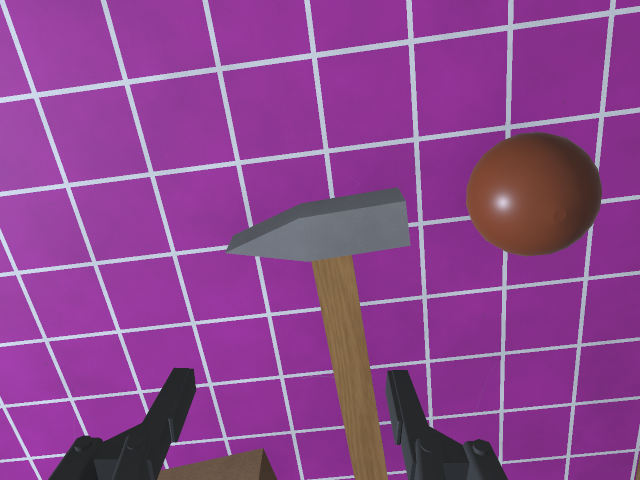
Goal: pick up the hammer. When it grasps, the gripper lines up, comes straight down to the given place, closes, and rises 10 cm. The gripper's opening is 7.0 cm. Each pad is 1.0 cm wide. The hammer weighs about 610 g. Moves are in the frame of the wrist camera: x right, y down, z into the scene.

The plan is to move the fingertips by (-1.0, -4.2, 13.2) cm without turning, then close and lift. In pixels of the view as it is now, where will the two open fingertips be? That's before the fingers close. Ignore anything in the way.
(235, 253) and (342, 254)

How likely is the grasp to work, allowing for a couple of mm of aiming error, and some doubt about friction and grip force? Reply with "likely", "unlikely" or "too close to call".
unlikely

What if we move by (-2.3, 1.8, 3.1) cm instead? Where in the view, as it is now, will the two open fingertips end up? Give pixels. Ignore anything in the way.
(162, 400) and (323, 401)

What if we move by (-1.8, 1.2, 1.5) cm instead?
(159, 398) and (335, 400)
